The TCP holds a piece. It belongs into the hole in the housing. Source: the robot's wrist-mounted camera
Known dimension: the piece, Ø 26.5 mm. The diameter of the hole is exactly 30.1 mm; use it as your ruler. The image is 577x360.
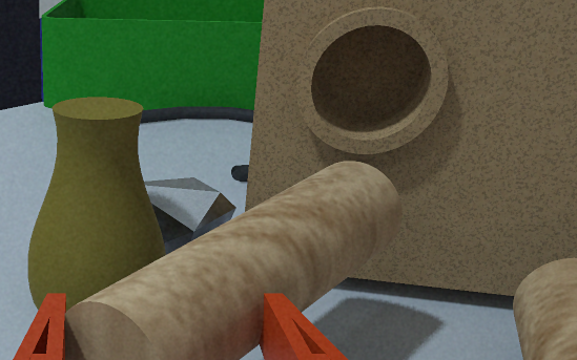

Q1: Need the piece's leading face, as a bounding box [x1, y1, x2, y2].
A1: [307, 161, 402, 256]
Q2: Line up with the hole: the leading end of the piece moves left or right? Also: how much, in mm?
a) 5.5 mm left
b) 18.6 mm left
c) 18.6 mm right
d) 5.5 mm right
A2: d
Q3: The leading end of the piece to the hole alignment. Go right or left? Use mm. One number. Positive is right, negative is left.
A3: 5.5
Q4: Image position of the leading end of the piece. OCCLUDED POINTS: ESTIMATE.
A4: (352, 209)
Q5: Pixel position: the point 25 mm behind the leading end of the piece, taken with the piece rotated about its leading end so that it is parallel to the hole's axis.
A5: (353, 245)
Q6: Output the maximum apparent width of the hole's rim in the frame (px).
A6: 123
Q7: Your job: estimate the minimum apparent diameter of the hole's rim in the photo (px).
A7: 111
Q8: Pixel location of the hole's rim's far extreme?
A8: (371, 139)
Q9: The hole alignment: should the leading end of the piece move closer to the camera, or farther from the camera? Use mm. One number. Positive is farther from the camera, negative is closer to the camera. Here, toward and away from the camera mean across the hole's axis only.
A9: -29.3
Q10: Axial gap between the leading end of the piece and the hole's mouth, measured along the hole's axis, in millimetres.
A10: Can't tell exactly from nearly end-on: probably 0 to 20 mm. A side view would help.
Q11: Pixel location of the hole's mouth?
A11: (370, 84)
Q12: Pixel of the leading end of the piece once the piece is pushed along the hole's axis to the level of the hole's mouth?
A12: (352, 191)
